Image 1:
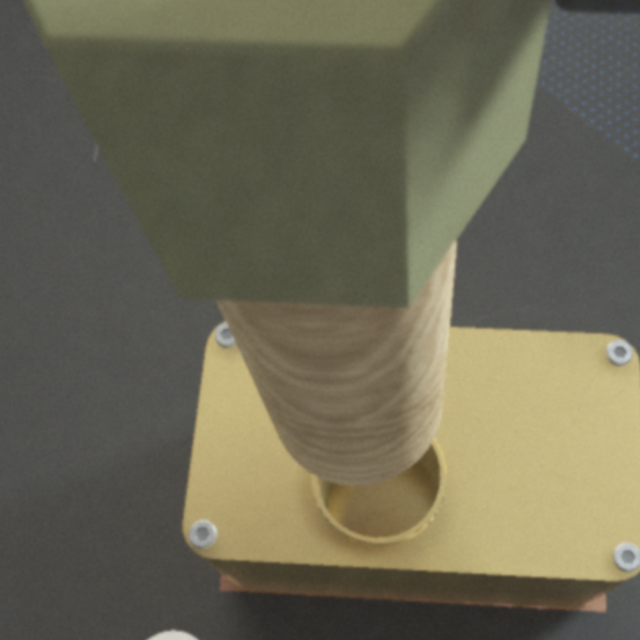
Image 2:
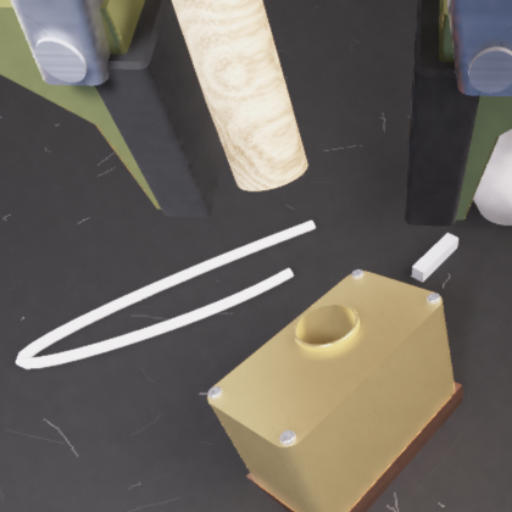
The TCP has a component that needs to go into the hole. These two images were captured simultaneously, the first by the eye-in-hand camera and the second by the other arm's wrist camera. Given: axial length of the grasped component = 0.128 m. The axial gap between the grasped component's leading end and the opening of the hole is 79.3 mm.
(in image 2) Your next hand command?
Shift the component 1 mm to the right and 5 mm toward the viewer. Then guide it straight in.
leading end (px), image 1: (357, 400)
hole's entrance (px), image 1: (379, 474)
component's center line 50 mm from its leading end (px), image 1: (337, 290)
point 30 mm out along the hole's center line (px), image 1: (375, 445)
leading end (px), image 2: (272, 173)
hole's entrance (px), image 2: (325, 324)
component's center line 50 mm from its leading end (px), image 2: (229, 40)
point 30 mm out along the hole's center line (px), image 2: (309, 275)
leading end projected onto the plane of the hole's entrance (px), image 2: (321, 319)
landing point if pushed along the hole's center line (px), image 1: (371, 492)
